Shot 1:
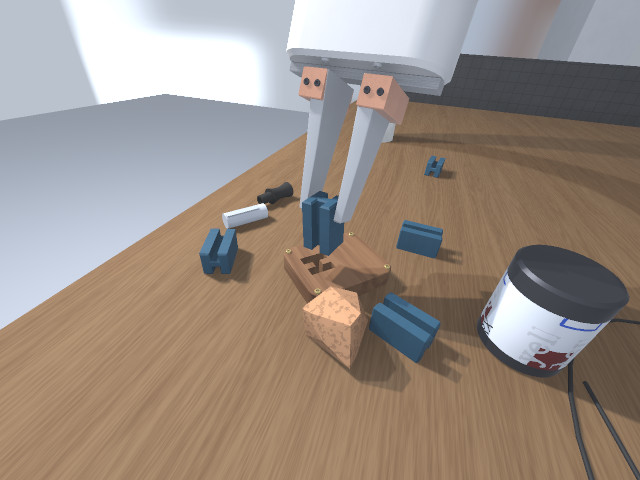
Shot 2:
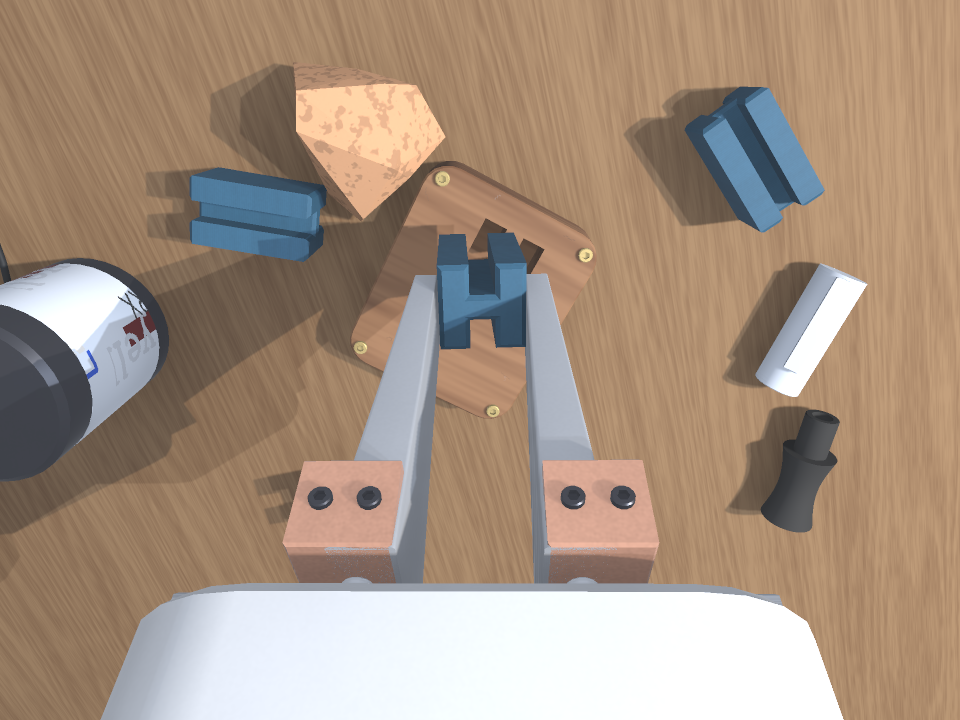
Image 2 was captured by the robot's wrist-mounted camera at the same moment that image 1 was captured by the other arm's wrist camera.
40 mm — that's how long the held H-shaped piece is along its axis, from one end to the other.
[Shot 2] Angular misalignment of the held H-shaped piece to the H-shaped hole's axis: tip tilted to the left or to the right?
left

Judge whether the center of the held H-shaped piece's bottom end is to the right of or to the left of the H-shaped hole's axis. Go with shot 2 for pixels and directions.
left

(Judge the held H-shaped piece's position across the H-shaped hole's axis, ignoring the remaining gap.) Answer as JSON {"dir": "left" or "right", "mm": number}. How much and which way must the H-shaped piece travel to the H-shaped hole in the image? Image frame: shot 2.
{"dir": "right", "mm": 6.9}

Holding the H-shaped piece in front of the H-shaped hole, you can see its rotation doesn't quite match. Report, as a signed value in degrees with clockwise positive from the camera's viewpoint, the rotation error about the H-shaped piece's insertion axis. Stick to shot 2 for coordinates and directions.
-29 degrees

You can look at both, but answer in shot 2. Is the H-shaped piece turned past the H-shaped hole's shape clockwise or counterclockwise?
counterclockwise

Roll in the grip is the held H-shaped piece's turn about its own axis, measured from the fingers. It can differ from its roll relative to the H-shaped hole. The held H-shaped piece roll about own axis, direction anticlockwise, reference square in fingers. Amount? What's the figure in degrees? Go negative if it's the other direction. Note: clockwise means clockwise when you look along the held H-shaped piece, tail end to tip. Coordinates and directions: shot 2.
0

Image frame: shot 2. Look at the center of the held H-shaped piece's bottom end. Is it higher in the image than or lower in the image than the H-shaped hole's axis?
higher

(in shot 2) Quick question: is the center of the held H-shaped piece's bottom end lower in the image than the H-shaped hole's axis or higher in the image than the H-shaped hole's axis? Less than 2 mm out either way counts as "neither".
higher
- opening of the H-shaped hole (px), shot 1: (317, 263)
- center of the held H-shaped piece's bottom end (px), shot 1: (323, 245)
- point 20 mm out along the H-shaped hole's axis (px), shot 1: (318, 243)
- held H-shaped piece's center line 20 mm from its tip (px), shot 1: (323, 223)
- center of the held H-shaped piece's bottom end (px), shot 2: (477, 268)
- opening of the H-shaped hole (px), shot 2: (499, 262)
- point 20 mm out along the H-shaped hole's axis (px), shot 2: (499, 278)
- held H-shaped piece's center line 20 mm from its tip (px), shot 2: (479, 287)
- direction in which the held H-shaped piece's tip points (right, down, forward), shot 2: [-0.04, -0.38, 0.92]
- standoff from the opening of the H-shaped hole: 23.9 mm
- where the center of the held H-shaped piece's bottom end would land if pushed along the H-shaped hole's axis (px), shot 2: (479, 250)
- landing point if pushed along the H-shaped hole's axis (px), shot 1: (321, 268)
